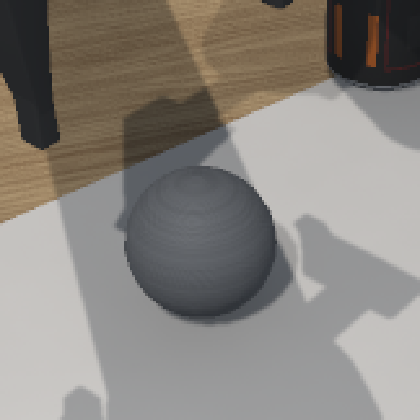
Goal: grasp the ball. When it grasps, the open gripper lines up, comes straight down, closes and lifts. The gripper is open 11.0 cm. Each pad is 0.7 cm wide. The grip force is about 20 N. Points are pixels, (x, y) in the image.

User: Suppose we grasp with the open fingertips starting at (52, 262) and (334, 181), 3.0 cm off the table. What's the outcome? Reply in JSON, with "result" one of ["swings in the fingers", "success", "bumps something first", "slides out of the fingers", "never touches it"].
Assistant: {"result": "success"}
